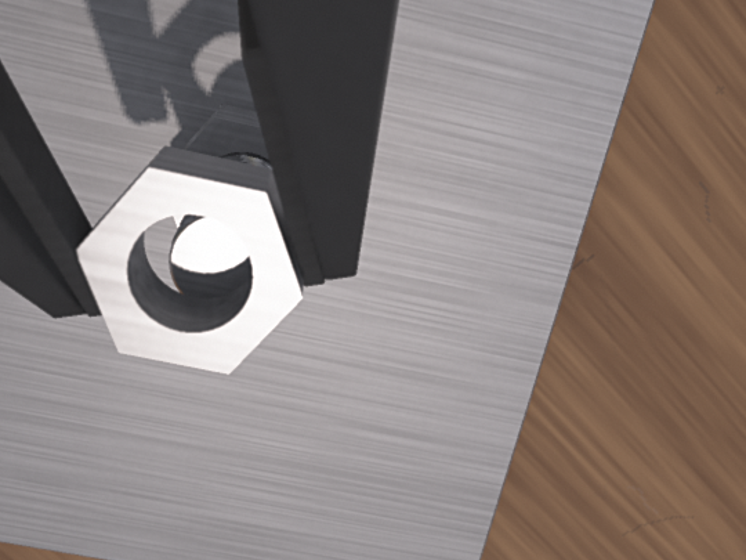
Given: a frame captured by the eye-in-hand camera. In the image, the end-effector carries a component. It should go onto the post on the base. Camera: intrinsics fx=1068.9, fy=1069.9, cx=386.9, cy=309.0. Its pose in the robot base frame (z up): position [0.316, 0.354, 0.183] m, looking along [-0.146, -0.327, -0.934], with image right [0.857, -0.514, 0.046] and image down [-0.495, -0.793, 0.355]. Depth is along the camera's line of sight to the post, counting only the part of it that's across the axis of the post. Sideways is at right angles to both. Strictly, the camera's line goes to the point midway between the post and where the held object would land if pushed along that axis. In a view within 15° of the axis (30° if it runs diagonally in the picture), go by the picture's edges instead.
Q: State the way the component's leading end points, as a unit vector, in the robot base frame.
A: [0.00, 0.00, -1.00]

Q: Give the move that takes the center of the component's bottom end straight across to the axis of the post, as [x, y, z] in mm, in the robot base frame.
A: [0.4, -3.1, 0.0]
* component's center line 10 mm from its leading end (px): (190, 274)
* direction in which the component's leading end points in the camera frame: [-0.05, -0.36, 0.93]

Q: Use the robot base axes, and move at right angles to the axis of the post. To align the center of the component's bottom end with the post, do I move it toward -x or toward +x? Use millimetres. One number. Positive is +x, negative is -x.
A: 0
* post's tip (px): (222, 265)

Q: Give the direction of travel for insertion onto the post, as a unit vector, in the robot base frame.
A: [0.00, 0.00, -1.00]
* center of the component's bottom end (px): (202, 243)

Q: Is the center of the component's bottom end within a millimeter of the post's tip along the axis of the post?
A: yes

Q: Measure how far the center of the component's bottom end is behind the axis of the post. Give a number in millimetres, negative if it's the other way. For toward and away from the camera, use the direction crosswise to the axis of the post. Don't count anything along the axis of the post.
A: -2

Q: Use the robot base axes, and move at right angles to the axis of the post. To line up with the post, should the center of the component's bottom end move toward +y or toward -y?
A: -y
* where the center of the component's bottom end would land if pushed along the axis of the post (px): (202, 243)
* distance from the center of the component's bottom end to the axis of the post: 3 mm
